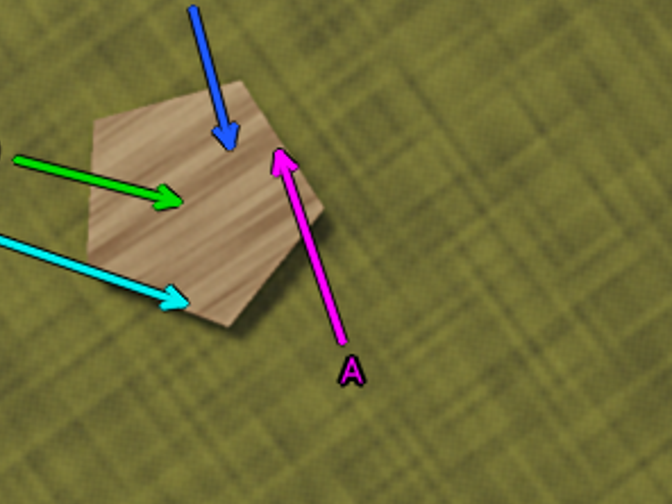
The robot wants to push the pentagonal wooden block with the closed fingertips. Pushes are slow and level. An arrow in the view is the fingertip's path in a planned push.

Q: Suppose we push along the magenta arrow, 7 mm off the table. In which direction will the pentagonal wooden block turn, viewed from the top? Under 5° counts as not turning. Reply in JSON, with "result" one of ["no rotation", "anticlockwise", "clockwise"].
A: {"result": "anticlockwise"}

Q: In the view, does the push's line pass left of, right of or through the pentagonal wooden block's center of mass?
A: Right of it

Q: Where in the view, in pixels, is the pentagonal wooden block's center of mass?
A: (194, 201)

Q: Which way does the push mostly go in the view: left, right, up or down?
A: up

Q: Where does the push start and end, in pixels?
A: From (342, 341) to (279, 153)
